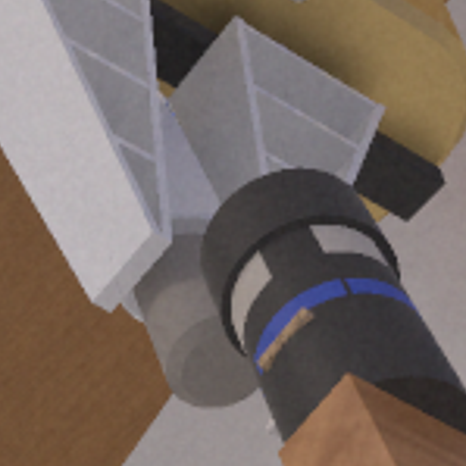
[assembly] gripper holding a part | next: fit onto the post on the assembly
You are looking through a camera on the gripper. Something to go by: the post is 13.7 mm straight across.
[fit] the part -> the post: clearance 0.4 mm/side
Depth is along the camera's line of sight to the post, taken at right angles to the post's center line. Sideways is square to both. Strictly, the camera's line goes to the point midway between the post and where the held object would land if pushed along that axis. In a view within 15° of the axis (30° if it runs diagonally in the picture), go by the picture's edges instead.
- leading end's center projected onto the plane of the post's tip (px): (281, 241)
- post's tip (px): (223, 369)

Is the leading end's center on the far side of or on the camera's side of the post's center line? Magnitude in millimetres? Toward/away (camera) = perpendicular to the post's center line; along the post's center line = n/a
12.7 mm to the camera's side
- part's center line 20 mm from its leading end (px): (328, 333)
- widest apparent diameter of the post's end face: 86 px
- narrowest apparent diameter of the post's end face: 68 px
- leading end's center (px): (283, 245)

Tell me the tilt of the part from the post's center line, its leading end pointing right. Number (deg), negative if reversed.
1
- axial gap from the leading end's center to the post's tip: 1.1 mm
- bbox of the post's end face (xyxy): [181, 333, 264, 404]
